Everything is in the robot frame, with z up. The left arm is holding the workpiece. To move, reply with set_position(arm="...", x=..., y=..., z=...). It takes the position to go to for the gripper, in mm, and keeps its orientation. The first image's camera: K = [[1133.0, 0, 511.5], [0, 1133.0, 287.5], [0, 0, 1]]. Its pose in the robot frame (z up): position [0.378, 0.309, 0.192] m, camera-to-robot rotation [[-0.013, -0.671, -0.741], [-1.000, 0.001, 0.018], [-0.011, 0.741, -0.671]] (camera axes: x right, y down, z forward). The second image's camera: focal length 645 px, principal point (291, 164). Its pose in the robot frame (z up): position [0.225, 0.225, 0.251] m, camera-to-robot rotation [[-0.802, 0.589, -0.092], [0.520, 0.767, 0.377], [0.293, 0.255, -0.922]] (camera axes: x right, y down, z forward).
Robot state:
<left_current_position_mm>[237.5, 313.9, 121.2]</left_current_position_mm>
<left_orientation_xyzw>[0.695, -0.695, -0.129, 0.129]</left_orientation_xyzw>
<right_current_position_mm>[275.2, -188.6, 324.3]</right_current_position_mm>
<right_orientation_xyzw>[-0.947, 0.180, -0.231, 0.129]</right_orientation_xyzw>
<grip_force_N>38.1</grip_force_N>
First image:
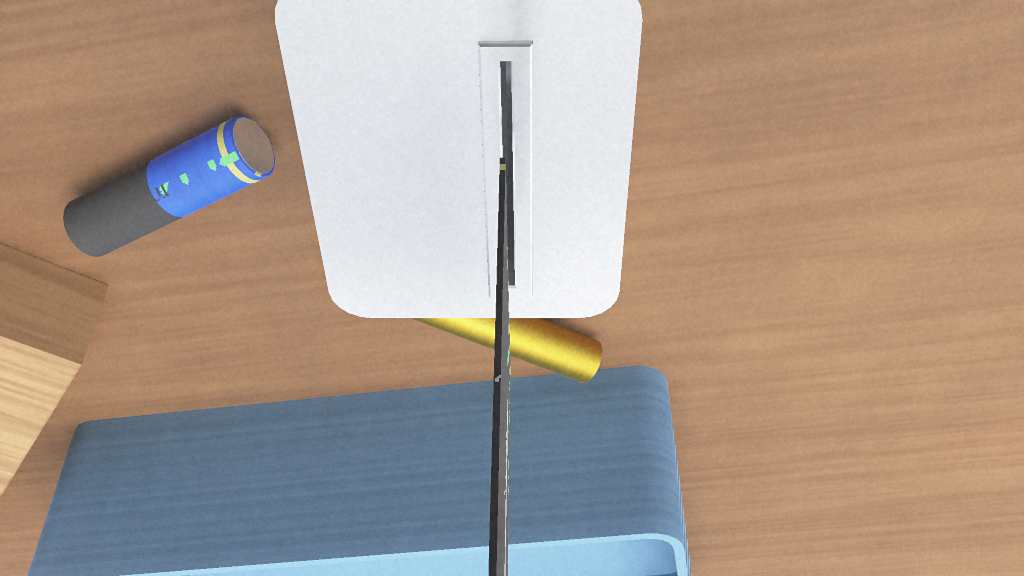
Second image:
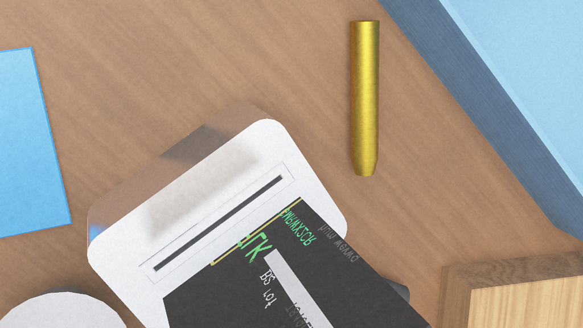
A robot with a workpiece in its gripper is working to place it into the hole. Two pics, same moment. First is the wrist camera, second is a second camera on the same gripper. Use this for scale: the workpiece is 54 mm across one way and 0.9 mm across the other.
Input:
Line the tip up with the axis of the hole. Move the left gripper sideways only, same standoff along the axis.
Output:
set_position(arm="left", x=237.5, y=313.8, z=121.2)
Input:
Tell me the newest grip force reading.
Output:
38.1 N
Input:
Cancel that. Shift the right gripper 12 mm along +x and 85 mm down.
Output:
set_position(arm="right", x=287.2, y=-188.6, z=239.3)
